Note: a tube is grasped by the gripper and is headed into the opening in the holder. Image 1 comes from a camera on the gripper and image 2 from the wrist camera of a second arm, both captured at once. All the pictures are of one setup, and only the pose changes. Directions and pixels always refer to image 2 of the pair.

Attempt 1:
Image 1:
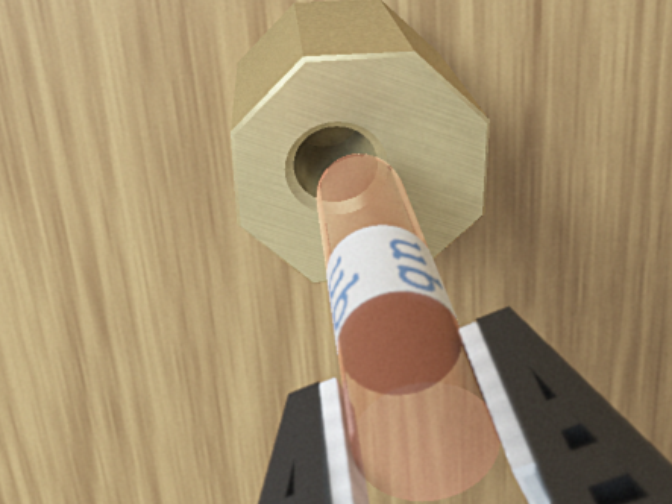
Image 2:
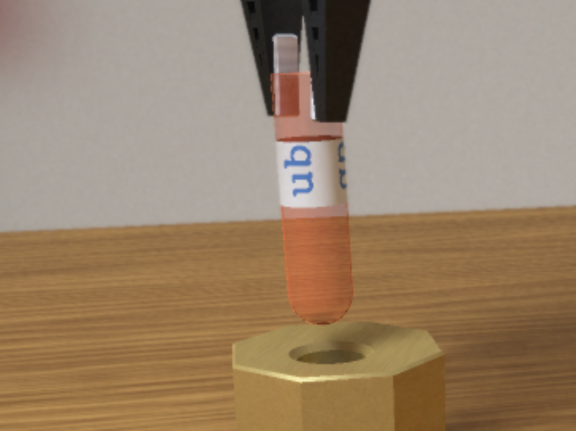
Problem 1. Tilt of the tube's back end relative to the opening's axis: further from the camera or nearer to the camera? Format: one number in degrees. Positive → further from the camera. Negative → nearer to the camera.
-0.3
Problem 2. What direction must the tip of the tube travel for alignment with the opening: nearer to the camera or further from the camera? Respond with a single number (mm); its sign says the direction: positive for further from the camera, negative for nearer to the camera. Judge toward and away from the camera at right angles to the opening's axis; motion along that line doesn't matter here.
-2.6

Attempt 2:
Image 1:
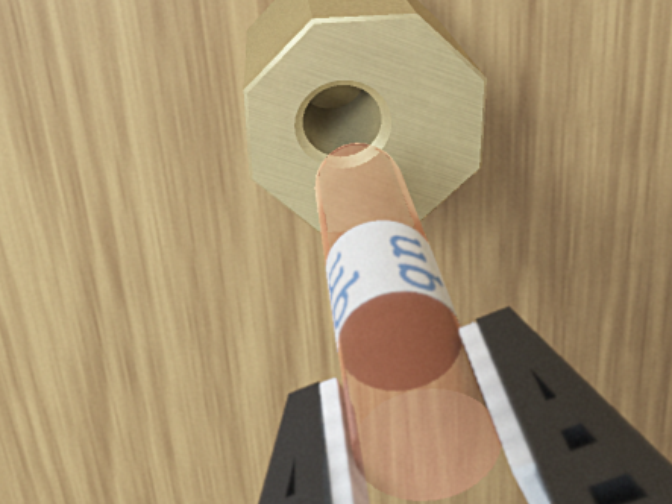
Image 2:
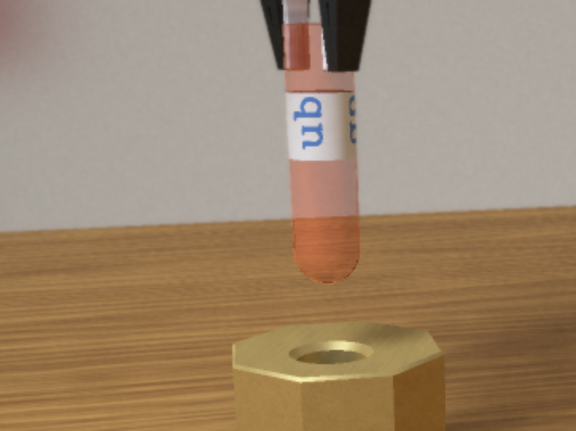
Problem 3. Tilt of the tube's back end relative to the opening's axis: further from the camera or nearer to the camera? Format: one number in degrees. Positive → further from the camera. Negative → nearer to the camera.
0.0
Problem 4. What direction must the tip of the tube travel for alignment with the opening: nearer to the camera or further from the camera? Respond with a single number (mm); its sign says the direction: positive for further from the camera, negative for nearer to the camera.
0.0

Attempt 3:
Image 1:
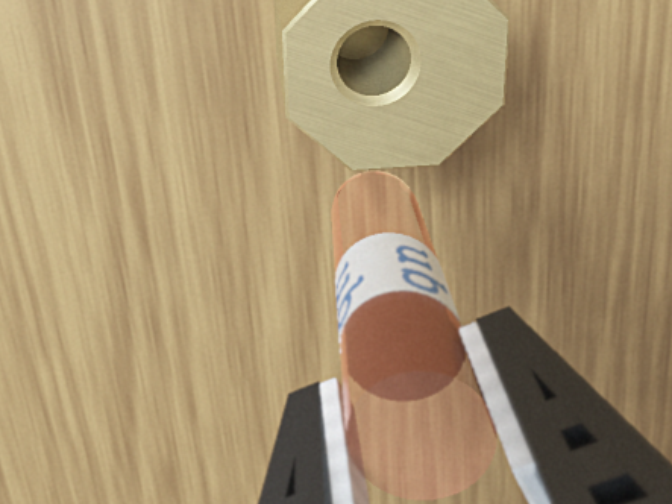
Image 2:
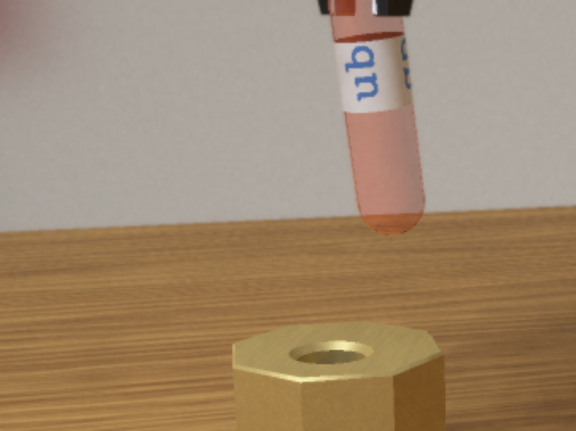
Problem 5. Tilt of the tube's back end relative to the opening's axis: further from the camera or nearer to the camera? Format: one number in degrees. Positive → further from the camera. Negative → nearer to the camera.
-6.2
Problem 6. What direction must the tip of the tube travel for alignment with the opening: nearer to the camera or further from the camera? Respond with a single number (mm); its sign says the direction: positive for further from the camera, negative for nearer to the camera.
4.3
